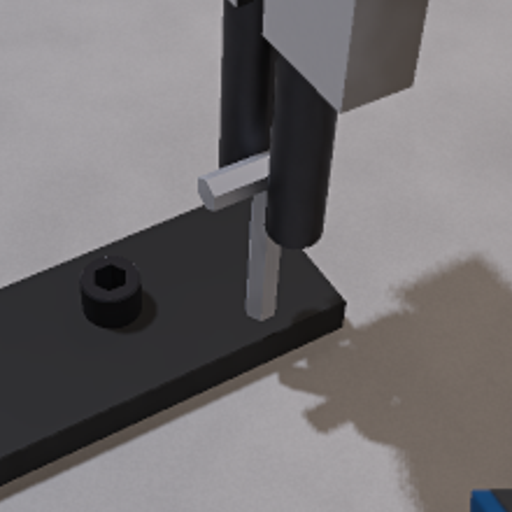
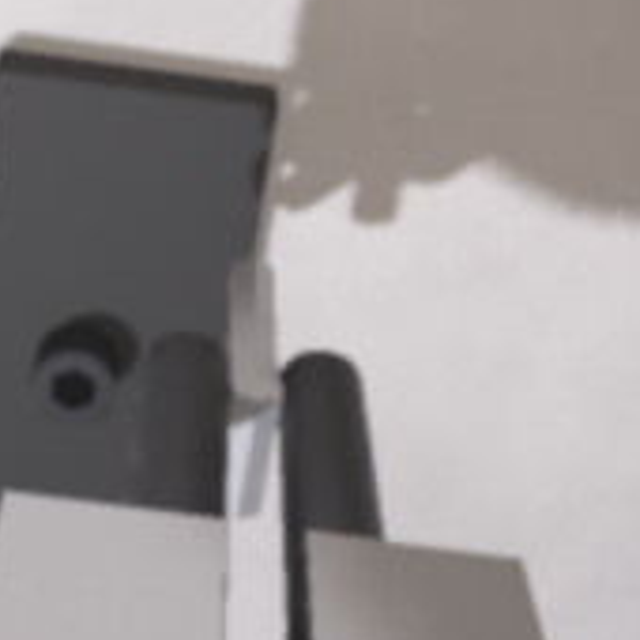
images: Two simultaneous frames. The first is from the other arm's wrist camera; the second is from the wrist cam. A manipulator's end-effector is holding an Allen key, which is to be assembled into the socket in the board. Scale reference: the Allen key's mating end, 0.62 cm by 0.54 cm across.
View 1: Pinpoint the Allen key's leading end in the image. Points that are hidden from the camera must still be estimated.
(260, 310)

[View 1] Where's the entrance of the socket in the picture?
(110, 277)

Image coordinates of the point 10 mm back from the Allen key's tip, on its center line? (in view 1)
(262, 273)

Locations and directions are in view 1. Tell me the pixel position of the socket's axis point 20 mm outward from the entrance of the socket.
(104, 204)

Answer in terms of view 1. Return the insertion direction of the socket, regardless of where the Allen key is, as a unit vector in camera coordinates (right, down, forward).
[-0.01, 0.59, 0.81]

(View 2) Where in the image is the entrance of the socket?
(73, 390)

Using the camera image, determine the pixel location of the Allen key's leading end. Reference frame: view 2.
(251, 274)

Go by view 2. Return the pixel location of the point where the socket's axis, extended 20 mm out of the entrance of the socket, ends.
(61, 472)

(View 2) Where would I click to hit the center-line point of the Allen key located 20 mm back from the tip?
(252, 346)

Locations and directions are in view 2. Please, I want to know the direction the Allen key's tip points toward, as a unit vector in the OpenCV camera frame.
[0.01, -0.44, 0.90]

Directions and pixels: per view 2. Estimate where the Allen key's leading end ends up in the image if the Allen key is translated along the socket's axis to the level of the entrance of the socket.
(251, 274)

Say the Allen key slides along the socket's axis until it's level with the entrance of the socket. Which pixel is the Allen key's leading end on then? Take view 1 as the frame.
(260, 310)

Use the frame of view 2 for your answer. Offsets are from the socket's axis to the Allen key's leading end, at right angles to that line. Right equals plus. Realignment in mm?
-23 mm

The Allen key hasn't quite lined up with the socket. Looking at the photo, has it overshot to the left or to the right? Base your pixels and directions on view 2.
It has overshot to the right.

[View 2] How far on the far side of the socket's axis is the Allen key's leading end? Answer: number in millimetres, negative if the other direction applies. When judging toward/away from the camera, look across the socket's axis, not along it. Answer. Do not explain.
-19

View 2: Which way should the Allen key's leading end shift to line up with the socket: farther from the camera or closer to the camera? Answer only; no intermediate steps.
farther

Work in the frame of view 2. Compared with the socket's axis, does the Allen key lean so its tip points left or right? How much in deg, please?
1° right

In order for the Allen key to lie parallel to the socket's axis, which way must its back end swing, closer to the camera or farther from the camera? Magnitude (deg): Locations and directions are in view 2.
1° farther
